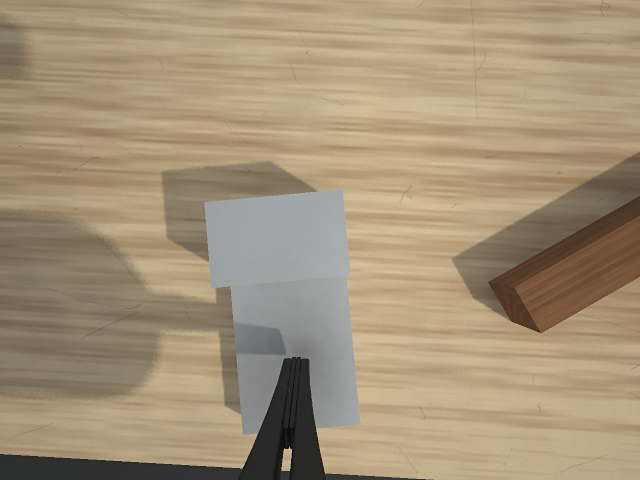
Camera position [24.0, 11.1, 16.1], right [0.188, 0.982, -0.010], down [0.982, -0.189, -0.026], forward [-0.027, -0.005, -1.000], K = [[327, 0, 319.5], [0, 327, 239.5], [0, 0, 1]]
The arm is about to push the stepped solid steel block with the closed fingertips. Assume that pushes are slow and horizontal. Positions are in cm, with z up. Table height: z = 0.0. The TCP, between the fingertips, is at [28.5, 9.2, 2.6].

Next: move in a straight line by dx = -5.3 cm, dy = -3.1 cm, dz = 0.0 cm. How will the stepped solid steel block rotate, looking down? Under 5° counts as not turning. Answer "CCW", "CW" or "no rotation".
CW
